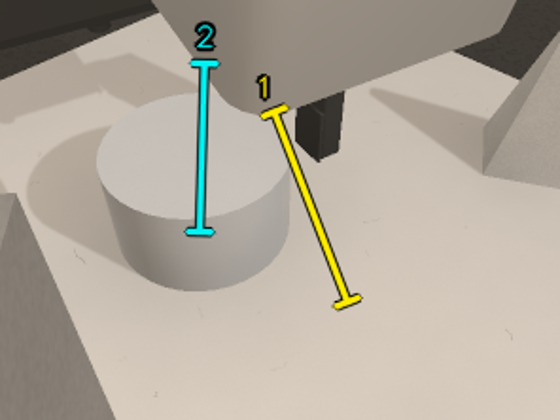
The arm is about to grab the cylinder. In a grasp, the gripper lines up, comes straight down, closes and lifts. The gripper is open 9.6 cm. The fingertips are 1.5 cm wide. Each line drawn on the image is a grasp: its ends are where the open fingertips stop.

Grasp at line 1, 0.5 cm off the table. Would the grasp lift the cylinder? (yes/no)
no
